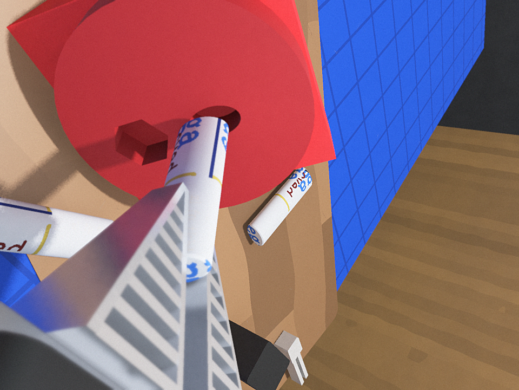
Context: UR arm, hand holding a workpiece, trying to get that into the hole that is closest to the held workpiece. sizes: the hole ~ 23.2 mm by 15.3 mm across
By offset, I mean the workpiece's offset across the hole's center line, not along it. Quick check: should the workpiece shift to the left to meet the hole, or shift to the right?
It should shift to the right.
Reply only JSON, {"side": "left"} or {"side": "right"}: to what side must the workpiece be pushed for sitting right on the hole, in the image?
{"side": "right"}
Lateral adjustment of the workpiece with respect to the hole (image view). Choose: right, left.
Right
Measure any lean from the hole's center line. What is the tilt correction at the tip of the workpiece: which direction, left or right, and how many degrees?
Left, 2°
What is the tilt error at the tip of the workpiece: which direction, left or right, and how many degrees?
Right, 2°
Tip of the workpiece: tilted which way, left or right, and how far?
2° to the right
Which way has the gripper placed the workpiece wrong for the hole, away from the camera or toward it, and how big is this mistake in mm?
Away from the camera, 2.2 mm.
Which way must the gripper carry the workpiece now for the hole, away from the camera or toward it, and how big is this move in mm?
Toward the camera, 2.2 mm.
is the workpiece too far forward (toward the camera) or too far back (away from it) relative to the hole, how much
too far back, 2.2 mm
